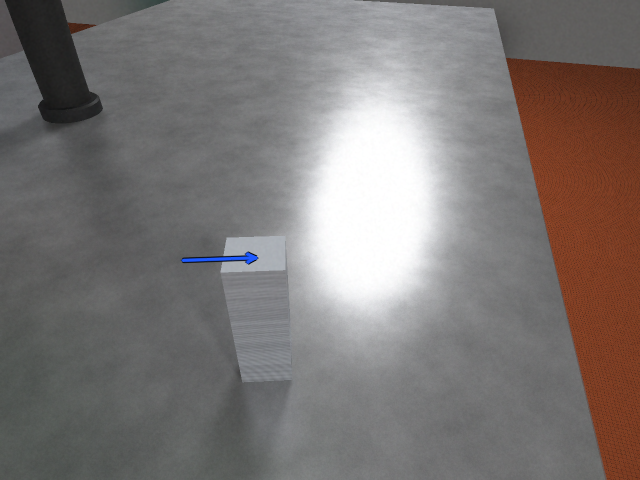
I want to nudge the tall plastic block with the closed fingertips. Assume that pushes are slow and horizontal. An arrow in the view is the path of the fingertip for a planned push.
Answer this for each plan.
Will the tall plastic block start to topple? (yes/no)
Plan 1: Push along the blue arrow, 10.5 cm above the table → yes
